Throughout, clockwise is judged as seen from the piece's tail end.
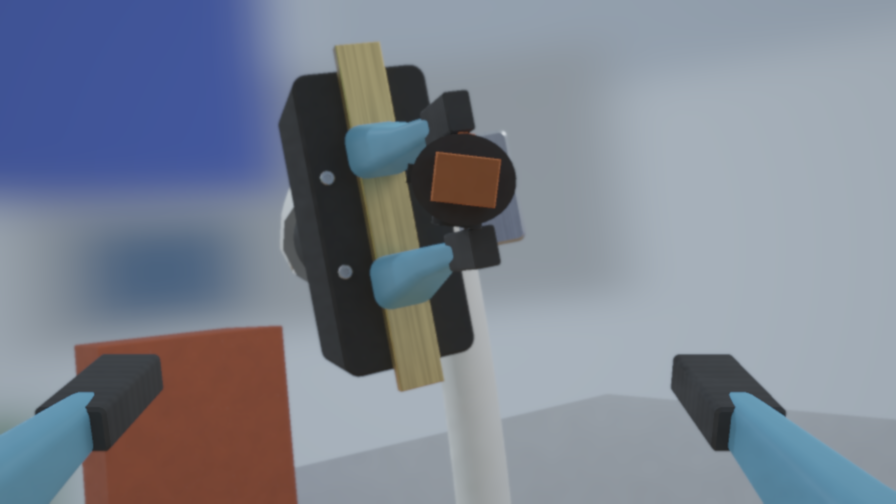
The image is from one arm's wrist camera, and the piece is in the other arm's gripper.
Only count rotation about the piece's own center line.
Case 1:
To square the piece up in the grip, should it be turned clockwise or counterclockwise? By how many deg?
17.4 deg clockwise
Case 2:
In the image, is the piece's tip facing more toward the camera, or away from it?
Toward
